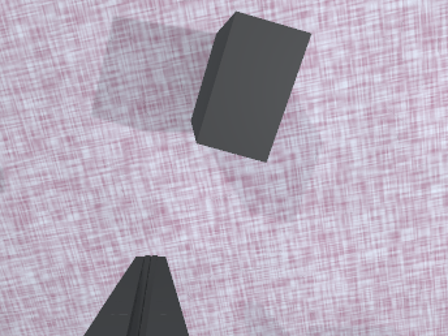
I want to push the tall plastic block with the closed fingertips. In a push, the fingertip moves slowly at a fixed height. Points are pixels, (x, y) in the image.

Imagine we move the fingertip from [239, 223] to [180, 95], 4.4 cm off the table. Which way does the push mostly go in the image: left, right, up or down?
up

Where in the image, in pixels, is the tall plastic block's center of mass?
[237, 87]

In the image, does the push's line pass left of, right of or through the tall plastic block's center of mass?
Left of it

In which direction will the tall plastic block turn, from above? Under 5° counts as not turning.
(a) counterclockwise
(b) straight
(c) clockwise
c
